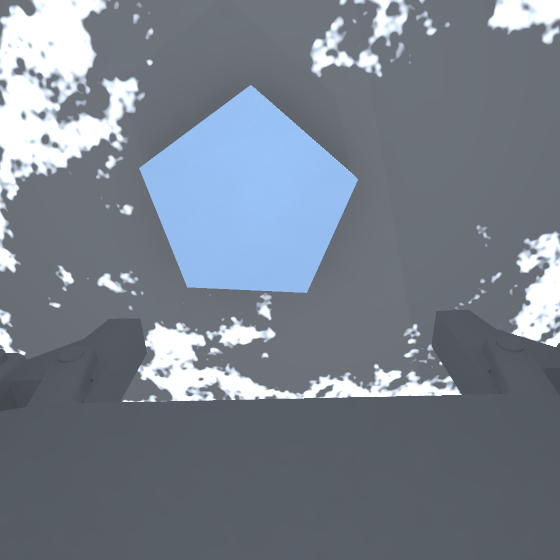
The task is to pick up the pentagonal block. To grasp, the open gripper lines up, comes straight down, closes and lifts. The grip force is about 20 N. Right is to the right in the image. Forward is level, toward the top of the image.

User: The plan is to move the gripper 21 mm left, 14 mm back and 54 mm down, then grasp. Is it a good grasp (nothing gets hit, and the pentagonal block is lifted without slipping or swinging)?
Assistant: No.

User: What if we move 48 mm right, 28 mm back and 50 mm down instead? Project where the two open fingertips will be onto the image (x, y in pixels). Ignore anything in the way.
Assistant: (321, 330) and (502, 326)

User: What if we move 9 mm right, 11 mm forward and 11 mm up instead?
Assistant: (164, 319) and (505, 310)

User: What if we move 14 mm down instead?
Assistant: (160, 308) and (415, 301)

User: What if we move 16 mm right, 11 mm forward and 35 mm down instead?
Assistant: (227, 245) and (451, 239)

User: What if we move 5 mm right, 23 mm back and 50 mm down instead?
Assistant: (207, 318) and (389, 314)

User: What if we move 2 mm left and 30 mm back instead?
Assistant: (152, 429) and (409, 424)

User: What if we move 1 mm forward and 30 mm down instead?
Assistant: (173, 280) and (398, 274)
